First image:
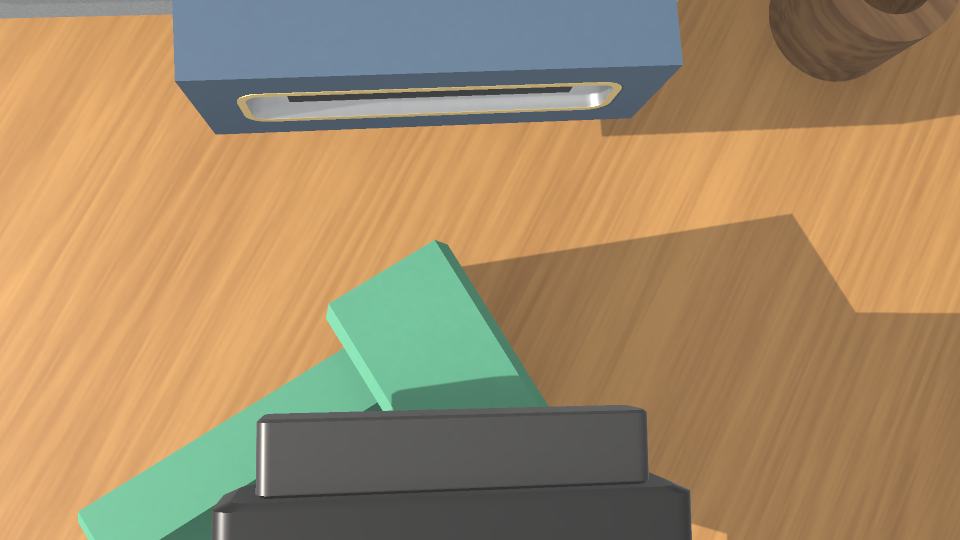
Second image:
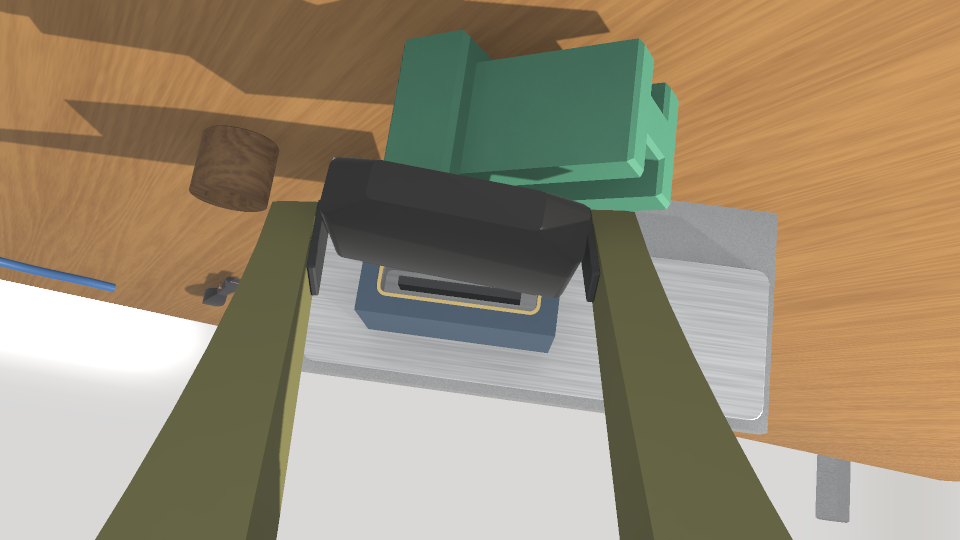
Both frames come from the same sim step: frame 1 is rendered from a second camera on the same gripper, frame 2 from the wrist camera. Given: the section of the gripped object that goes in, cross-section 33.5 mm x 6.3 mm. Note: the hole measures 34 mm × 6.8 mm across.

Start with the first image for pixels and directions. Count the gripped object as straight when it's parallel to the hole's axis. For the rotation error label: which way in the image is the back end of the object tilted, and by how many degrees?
Left, 3.3°
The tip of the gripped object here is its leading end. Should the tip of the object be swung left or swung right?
It should be swung left.
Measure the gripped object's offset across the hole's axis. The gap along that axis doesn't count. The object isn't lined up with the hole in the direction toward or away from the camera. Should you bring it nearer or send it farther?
Farther
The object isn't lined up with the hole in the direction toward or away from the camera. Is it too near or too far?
Too near
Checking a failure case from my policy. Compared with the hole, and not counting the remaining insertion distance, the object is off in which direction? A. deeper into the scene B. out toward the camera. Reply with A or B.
B
